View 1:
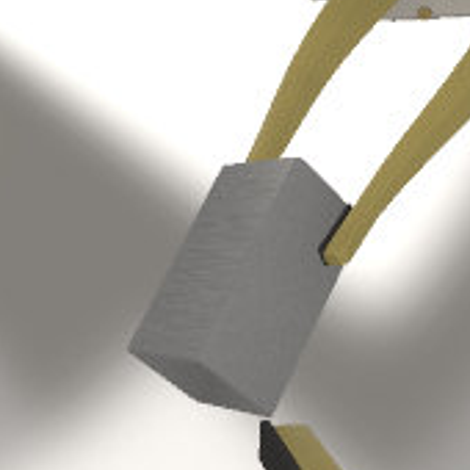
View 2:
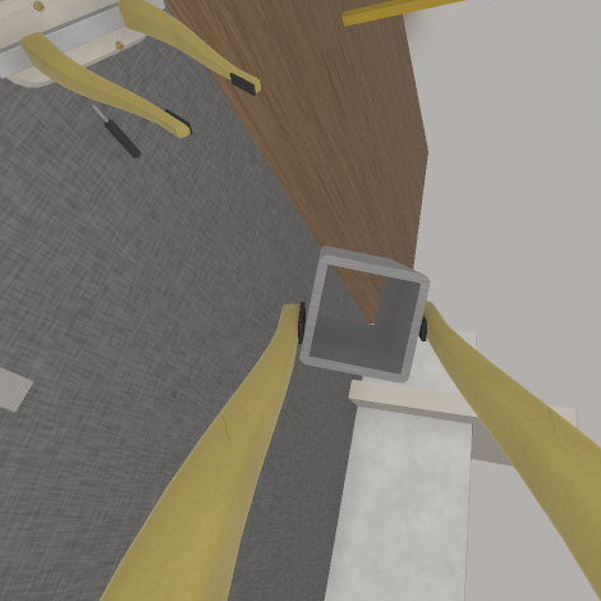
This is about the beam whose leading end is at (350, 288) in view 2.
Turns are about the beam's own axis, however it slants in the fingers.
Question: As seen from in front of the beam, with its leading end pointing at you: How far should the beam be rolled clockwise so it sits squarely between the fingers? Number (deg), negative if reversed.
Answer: 12.7
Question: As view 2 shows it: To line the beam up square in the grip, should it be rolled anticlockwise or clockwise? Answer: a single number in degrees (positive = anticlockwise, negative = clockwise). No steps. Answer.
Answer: 12.7
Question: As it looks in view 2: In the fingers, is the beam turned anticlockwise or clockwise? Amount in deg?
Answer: clockwise, 12.7°
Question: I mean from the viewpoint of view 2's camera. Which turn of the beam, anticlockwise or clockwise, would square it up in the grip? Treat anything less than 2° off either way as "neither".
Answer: anticlockwise
